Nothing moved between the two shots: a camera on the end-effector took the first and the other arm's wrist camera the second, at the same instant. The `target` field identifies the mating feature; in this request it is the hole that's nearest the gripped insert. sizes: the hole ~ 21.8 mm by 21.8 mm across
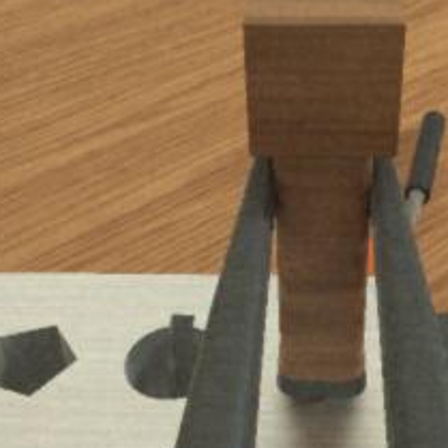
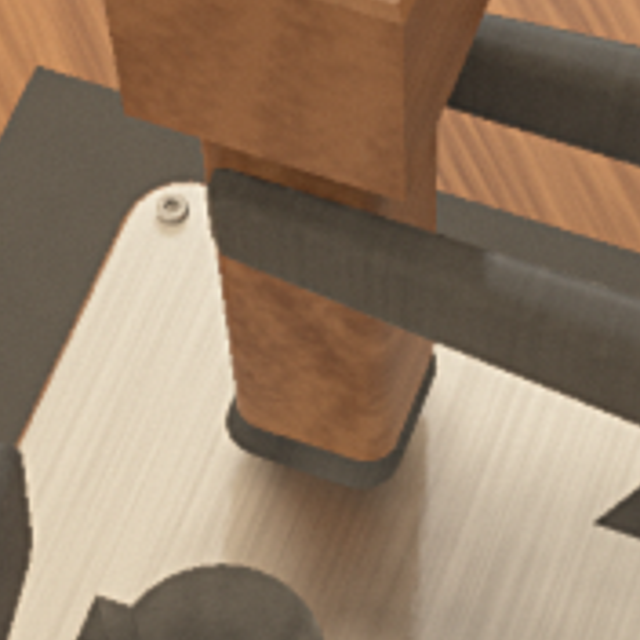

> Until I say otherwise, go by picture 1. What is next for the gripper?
It's lined up and straight, so push it straight in.
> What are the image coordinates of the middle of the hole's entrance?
x=321, y=362
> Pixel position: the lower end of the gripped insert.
x=321, y=349
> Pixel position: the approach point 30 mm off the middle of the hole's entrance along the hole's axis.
x=322, y=271
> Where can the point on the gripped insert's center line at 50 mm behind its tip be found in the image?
x=323, y=180
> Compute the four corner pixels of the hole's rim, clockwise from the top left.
x=279, y=330, x=363, y=331, x=367, y=398, x=275, y=396
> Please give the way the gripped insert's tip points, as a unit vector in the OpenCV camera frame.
[0.01, 0.83, 0.56]
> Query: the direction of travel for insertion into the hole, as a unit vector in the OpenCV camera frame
[0.01, 0.83, 0.56]
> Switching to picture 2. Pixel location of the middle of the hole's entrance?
x=332, y=393
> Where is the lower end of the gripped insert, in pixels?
x=335, y=372
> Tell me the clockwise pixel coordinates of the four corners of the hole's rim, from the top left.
x=280, y=291, x=448, y=345, x=386, y=499, x=213, y=442
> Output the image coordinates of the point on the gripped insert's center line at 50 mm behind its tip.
x=322, y=132
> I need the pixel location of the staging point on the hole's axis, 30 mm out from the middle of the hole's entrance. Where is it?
x=324, y=264
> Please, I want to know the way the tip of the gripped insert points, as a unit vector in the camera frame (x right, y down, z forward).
[0.00, 0.42, 0.91]
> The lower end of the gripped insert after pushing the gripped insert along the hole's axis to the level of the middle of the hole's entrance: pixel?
x=337, y=394
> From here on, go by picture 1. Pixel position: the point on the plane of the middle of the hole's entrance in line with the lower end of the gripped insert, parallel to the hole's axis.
x=321, y=364
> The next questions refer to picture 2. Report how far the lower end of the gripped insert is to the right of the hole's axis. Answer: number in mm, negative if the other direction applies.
1
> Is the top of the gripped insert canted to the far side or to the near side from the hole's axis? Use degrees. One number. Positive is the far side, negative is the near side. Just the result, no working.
0.1
